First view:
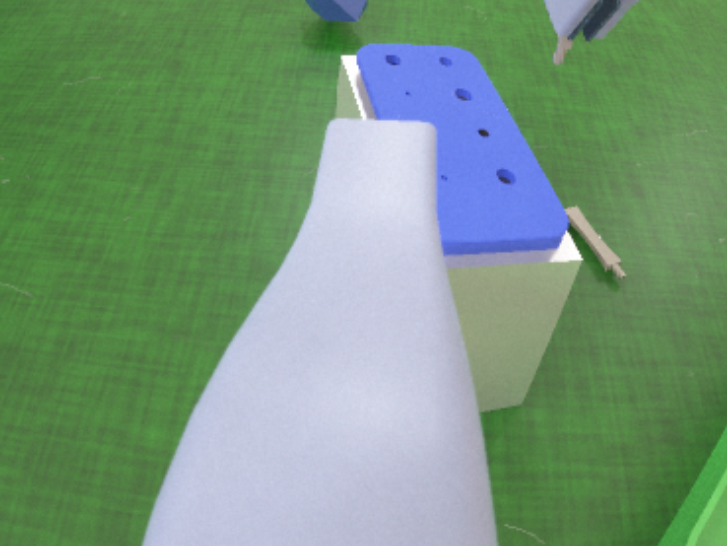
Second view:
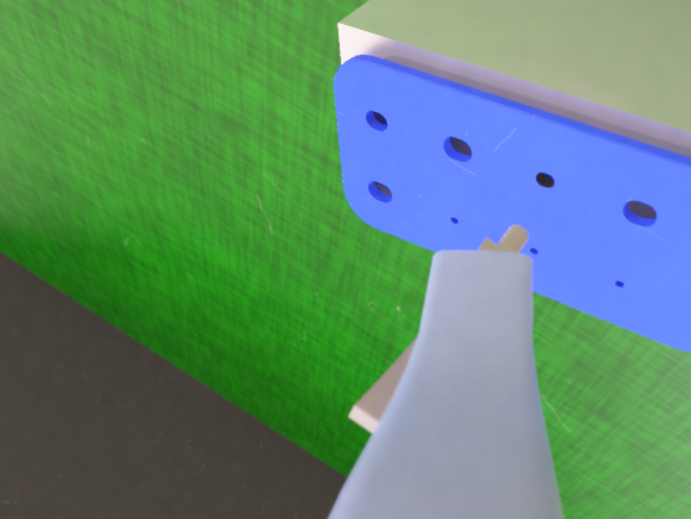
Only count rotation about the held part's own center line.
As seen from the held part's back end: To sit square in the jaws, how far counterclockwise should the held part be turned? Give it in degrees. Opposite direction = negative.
+25
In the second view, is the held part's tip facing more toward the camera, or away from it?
Away
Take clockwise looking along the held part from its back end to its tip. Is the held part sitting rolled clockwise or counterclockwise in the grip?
Clockwise
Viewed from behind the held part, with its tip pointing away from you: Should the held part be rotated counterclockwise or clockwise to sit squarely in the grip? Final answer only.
Counterclockwise
